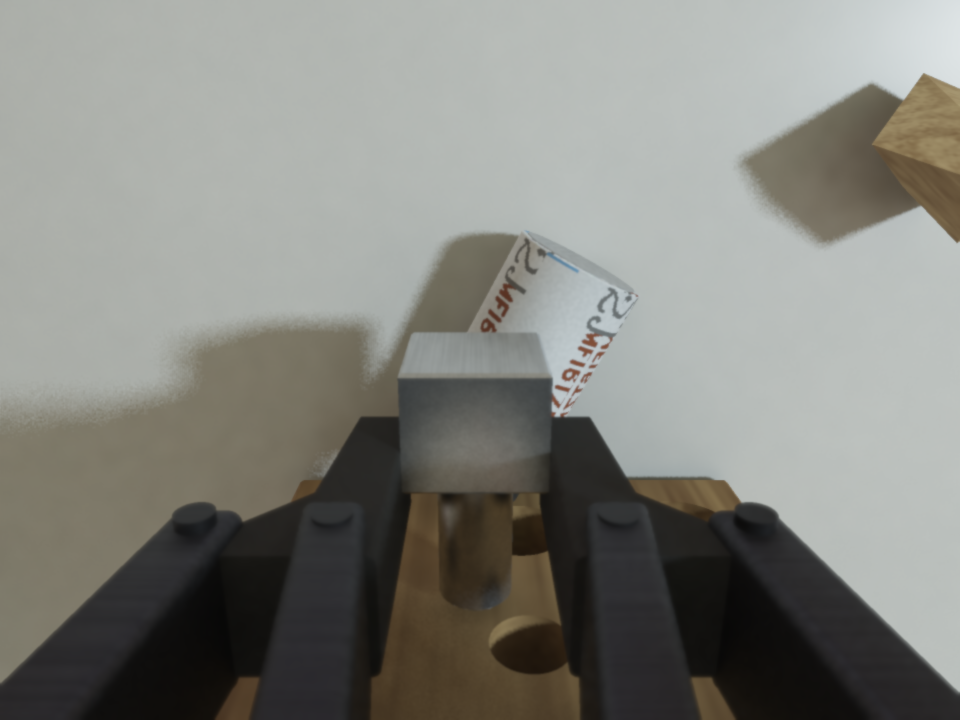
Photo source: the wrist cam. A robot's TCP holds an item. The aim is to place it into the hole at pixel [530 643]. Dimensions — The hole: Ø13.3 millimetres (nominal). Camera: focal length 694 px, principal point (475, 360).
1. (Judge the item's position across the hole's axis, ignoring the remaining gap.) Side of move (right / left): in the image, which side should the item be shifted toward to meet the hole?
Right
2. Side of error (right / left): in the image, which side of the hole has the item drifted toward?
Left
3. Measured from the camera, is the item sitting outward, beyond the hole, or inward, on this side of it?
Outward
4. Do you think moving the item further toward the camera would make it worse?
No
